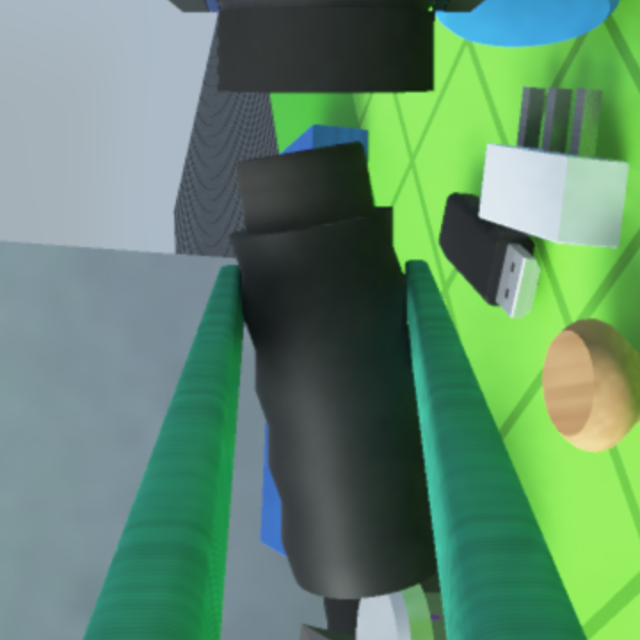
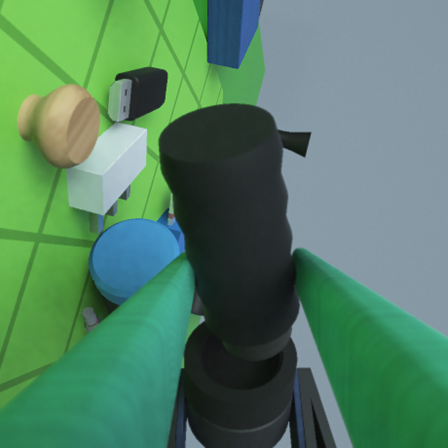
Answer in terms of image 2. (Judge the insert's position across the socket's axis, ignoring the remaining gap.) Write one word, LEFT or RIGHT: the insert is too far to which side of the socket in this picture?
RIGHT
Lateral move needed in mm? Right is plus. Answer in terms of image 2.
-4.0 mm
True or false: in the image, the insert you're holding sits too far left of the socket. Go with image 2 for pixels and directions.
False
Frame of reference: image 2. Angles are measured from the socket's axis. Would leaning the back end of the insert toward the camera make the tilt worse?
Yes
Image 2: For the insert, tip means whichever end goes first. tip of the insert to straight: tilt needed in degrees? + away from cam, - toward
-5°
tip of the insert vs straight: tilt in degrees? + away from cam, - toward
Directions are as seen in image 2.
+5°
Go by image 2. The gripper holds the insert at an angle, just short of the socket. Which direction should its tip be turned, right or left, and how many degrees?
Left, 10 degrees
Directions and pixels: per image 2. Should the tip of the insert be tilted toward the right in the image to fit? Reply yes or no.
no
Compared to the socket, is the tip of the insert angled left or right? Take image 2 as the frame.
Right.
